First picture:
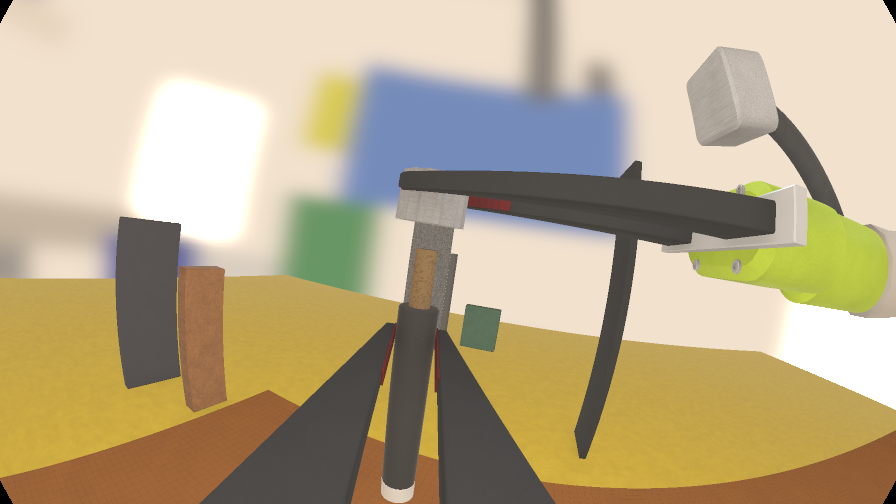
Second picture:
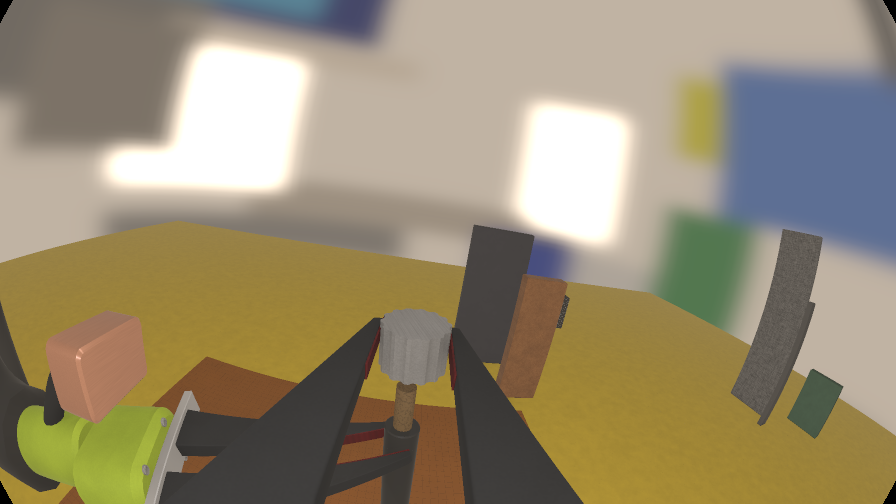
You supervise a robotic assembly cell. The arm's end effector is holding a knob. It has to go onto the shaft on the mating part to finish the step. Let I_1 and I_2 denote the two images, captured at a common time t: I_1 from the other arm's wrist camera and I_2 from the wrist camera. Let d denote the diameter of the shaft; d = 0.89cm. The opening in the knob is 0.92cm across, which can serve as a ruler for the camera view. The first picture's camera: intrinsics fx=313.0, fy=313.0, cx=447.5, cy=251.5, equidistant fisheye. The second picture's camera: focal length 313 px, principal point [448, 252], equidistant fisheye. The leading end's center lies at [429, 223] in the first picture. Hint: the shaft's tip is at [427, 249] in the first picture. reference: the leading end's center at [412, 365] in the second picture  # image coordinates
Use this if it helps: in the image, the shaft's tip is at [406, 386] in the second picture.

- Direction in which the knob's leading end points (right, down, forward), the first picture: [-0.17, 0.98, 0.06]
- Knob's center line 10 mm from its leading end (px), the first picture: [433, 199]
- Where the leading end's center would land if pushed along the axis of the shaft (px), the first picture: [425, 249]

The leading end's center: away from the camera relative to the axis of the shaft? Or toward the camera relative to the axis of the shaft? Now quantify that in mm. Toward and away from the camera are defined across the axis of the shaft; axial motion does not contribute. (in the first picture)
Away, 2 mm
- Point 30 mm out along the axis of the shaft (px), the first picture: [437, 176]
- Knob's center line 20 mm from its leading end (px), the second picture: [416, 323]
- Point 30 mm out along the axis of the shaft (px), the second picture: [414, 324]
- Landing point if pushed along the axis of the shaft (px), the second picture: [410, 385]

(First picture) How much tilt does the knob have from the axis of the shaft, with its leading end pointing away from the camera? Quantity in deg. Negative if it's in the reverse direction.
2

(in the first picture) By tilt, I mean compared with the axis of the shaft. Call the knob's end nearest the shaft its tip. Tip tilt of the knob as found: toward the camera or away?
As found, the tip is tilted 2° away from the camera.

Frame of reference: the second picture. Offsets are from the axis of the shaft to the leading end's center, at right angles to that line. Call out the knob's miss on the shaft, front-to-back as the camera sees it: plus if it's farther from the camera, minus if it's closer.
+1 mm

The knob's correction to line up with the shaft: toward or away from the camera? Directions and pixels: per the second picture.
Toward

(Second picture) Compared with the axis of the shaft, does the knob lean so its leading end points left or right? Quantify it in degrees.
Right, 1°
